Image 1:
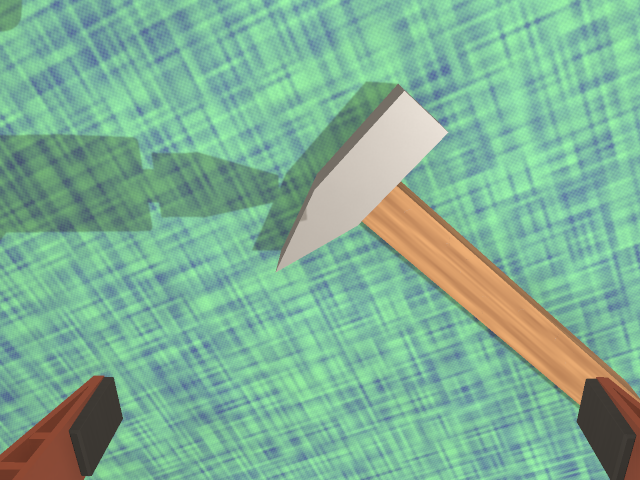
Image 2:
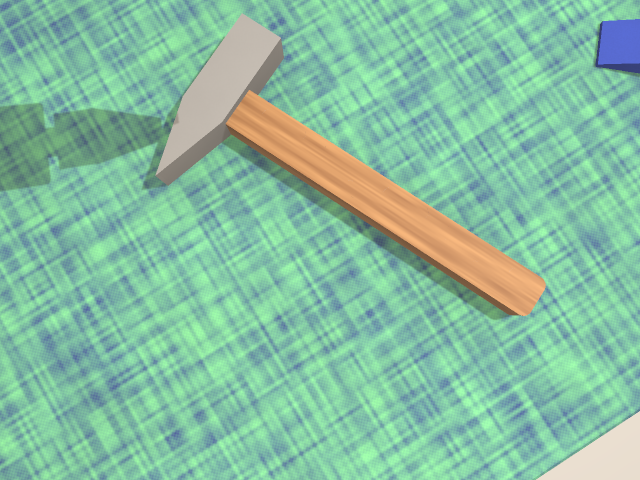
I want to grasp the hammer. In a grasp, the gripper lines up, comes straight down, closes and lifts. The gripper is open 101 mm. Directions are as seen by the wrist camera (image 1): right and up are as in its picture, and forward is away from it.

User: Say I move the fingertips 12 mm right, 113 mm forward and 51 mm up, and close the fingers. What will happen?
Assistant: It's held firmly, and lifts cleanly.
